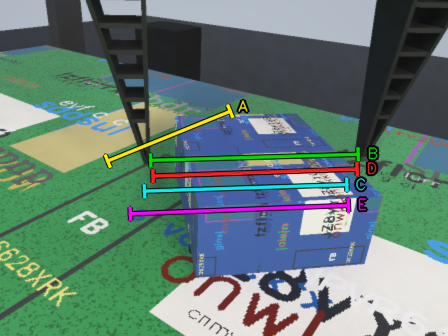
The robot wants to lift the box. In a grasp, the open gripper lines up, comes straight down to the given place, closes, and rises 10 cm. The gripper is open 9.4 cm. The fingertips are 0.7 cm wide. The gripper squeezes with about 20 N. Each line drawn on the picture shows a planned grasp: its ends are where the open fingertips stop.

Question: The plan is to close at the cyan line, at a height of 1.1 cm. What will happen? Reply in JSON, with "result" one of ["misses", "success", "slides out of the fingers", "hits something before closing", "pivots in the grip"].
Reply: {"result": "success"}
